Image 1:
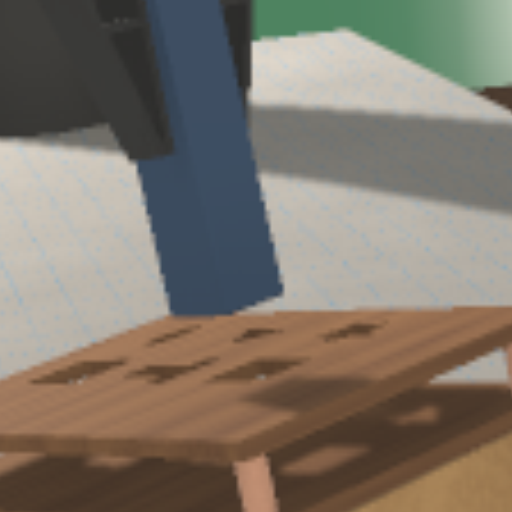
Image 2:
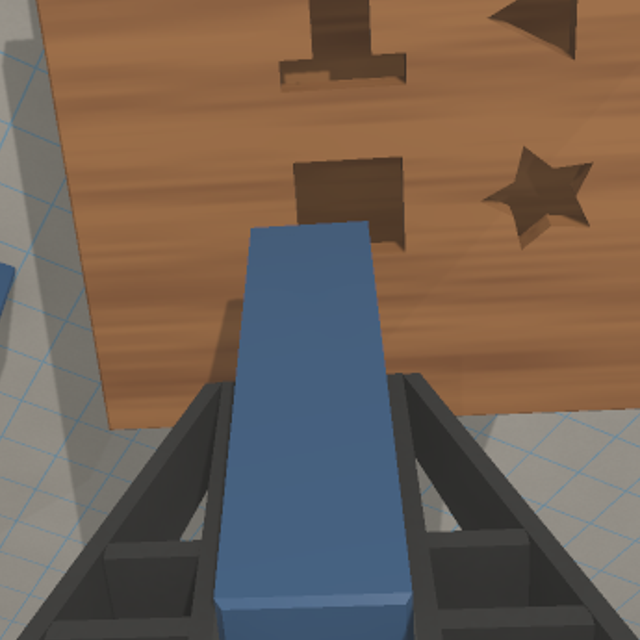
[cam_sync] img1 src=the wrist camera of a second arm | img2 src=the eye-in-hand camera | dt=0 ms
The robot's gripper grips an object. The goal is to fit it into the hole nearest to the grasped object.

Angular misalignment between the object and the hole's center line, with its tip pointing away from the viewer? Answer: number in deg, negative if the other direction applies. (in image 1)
0
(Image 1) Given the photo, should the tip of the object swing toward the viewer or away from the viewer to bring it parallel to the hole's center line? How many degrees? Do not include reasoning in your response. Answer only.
0°
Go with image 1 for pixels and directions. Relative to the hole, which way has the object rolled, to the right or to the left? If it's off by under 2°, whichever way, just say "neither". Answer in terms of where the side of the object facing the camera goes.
neither
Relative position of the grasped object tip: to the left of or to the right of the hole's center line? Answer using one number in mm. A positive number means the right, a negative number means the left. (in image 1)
-2.3
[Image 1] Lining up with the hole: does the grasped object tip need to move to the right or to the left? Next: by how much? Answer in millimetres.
2.3 mm right
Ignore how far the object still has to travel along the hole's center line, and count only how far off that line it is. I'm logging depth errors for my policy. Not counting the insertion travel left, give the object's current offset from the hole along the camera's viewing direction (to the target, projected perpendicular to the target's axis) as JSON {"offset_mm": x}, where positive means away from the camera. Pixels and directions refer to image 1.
{"offset_mm": -4.8}
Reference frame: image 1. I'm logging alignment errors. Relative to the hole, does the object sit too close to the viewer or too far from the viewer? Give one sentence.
It sits too close to the viewer.
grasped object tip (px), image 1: (227, 306)
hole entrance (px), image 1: (256, 370)
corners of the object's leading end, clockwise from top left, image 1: (175, 318), (228, 298), (280, 295), (227, 316)
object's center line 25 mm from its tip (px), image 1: (194, 160)
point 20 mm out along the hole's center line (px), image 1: (230, 256)
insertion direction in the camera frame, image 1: [0.22, 0.91, 0.35]
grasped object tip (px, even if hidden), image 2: (312, 273)
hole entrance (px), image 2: (350, 208)
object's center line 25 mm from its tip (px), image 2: (314, 401)
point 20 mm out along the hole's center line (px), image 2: (357, 288)
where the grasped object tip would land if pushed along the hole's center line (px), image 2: (312, 224)
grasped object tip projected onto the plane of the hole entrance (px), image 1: (244, 378)
